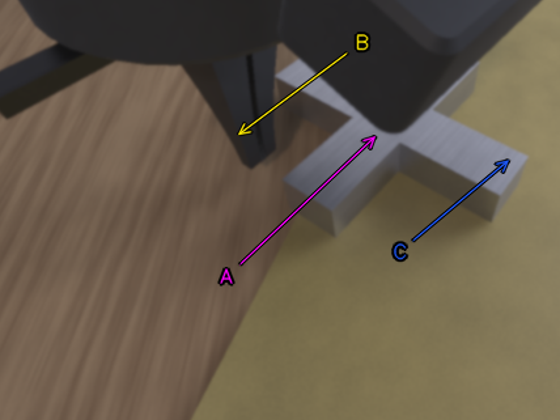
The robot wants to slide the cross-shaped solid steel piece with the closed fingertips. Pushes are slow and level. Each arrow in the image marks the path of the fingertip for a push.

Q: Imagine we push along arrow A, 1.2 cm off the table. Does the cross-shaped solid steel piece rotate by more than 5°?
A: No
